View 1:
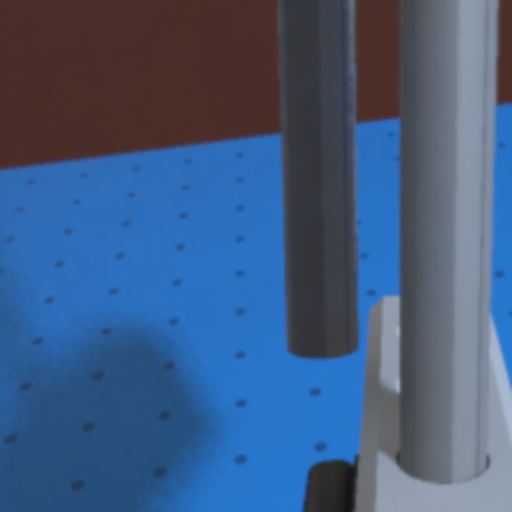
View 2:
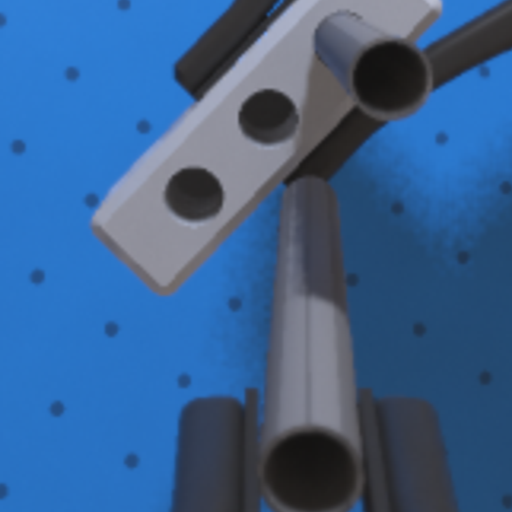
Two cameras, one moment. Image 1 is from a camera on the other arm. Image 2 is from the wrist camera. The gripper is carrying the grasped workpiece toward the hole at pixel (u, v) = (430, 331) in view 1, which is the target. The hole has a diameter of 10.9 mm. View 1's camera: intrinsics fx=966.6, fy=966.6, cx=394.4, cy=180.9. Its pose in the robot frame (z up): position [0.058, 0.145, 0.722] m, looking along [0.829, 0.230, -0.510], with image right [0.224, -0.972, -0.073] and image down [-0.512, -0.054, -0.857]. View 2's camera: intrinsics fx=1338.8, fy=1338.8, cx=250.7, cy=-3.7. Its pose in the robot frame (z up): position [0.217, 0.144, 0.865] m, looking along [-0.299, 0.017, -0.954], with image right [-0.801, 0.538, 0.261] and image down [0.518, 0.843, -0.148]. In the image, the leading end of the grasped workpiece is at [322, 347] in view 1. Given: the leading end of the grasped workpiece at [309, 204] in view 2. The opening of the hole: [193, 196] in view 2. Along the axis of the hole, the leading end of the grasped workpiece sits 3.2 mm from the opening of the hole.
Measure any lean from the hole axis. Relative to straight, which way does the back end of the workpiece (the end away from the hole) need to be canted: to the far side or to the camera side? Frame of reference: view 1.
Camera side
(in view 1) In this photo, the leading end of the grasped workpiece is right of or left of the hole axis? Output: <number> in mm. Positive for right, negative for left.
-16
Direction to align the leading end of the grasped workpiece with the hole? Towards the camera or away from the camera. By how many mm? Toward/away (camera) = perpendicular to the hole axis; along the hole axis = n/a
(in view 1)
away, 14 mm
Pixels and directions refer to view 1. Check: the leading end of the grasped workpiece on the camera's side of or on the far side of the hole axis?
camera's side
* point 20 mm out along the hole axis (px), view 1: [431, 206]
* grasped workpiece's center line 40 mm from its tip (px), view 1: [317, 60]
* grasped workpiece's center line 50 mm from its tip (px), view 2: [309, 285]
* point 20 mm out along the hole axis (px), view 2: [188, 217]
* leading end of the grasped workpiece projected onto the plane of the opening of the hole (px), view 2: [308, 201]
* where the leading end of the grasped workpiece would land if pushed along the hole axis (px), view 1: [323, 368]
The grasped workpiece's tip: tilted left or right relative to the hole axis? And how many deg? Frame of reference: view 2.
right, 2°
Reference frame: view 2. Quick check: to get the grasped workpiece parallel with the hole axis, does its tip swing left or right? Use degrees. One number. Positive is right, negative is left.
-2
